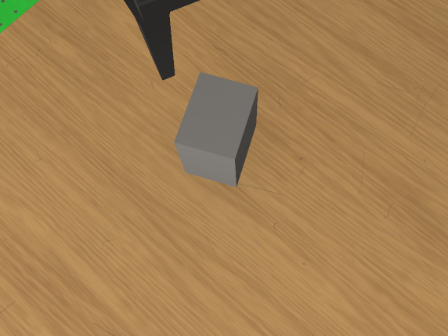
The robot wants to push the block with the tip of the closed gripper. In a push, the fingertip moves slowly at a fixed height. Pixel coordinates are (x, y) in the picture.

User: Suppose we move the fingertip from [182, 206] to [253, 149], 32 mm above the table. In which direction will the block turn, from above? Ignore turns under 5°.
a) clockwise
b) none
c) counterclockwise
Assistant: c
